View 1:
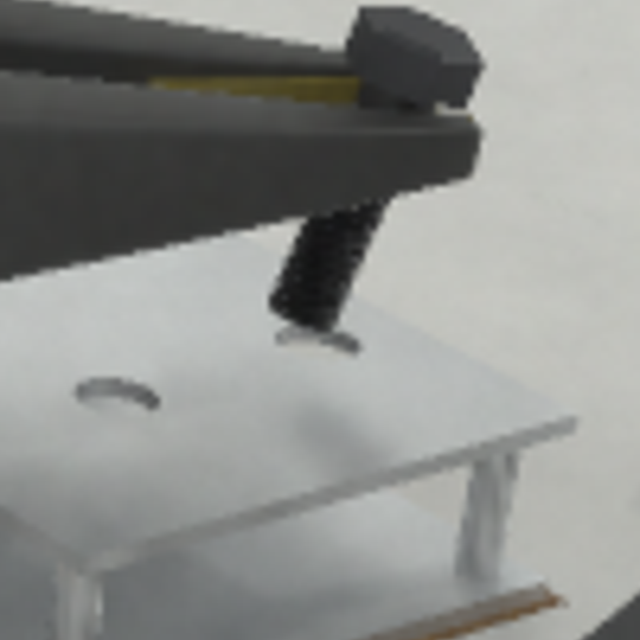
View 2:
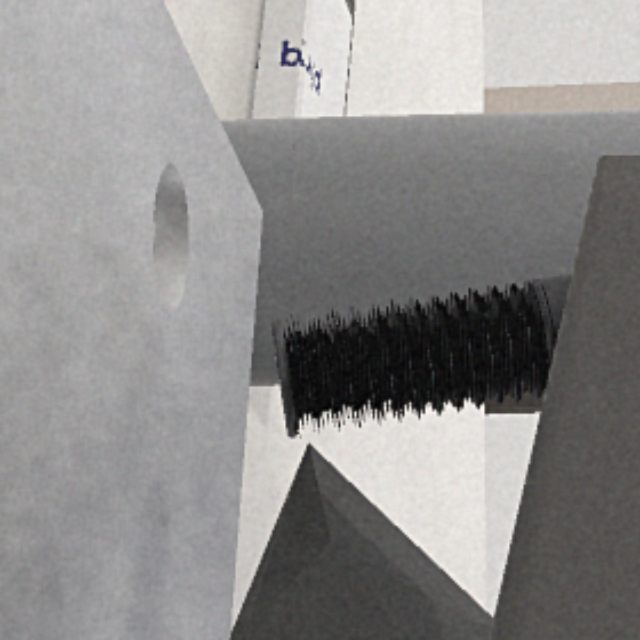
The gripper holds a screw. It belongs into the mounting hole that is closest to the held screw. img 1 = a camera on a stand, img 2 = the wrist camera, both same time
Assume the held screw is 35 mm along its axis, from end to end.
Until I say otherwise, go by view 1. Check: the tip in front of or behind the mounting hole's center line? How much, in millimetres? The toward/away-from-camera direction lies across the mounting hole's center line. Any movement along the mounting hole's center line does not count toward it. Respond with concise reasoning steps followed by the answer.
View 1: tip at (300, 315), mounting hole at (318, 341)
View 2: tip at (279, 378), mounting hole at (171, 238)
Let g be the gap along the axis, d the offset away from view 1's camera, and s the offset to the right in view 1
s ≈ -2.3 mm
In view 1 it looks 2.5 mm out along the axis: 0.91 g + 0.41 d = 2.5
In view 2 it looks 8.9 mm across the axis (down is positive): -0.94 d - 0.35 s = 8.9
Solving: g = 6.6 mm, d = -8.6 mm
So: 8.6 mm in front

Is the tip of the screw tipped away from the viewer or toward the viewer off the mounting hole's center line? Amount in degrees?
4 degrees toward
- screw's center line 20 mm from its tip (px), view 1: (371, 152)
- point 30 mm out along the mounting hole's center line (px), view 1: (358, 90)
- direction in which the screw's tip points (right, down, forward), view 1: [-0.30, 0.87, 0.40]
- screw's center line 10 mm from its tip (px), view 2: (436, 354)
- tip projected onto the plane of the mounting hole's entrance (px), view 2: (174, 378)
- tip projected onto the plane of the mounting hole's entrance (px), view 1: (291, 370)

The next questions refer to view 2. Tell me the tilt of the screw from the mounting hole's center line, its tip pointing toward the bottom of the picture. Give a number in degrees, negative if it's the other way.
9
